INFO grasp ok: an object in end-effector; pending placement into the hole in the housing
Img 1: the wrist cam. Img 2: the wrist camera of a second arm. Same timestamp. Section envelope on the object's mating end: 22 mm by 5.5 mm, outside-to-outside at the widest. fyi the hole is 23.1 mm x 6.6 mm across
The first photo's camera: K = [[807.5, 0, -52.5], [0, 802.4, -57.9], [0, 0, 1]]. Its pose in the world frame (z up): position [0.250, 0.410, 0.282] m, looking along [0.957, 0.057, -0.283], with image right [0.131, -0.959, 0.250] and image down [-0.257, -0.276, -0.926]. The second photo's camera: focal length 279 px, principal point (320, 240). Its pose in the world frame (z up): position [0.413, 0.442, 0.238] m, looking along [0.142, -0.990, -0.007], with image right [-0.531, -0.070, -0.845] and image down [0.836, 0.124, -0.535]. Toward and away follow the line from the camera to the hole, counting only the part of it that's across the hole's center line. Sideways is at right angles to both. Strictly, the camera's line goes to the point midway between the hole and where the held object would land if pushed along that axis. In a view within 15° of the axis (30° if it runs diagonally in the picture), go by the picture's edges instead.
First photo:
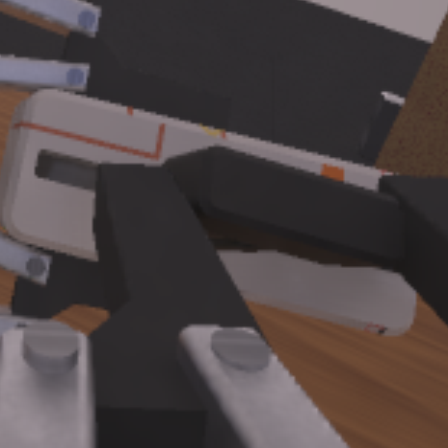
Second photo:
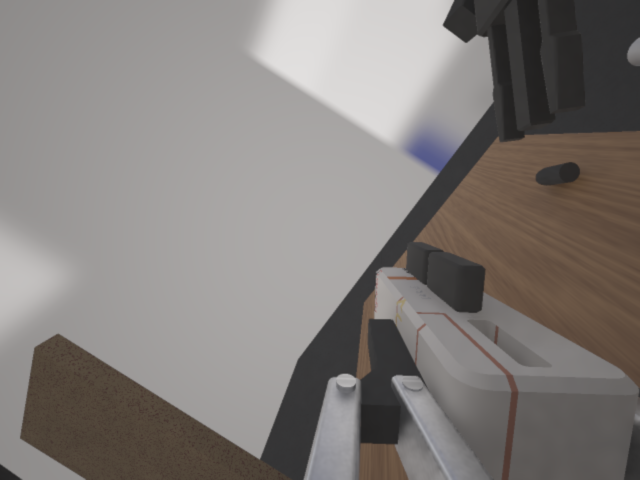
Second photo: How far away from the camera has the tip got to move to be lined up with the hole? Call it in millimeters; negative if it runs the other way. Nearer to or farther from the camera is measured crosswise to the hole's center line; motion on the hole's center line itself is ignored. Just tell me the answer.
-6.7
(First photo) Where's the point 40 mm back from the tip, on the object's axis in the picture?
(288, 207)
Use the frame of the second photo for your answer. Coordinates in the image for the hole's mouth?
(502, 339)
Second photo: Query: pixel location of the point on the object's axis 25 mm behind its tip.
(524, 19)
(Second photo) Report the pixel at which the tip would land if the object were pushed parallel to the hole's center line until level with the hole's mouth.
(513, 331)
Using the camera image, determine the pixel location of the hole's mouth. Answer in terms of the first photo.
(85, 174)
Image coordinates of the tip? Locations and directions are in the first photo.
(158, 219)
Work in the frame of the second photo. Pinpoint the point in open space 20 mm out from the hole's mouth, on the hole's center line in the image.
(511, 257)
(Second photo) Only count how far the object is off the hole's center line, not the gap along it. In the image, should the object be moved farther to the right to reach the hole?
No
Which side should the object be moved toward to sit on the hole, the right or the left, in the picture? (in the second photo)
left
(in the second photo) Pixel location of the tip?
(536, 127)
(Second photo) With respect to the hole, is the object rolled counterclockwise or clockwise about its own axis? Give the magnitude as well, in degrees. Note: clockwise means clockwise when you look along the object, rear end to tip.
clockwise, 1 degree
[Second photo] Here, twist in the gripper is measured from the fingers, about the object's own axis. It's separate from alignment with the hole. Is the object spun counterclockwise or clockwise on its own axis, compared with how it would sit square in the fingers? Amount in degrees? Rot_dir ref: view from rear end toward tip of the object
clockwise, 12 degrees
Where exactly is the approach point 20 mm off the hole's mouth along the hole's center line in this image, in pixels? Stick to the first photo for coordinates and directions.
(102, 176)
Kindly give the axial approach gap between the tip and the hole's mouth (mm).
50.1 mm
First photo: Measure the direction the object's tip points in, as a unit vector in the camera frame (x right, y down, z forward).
[-0.16, 0.35, 0.92]
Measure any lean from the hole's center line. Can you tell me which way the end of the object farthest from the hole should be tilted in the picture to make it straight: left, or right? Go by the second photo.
Right
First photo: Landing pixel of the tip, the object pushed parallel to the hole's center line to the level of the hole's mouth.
(99, 202)
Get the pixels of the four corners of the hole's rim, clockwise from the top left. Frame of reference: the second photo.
(465, 319), (489, 320), (555, 367), (522, 366)
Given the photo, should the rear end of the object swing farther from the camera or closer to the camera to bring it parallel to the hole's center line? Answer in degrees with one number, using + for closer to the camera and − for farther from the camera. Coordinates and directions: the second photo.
+1
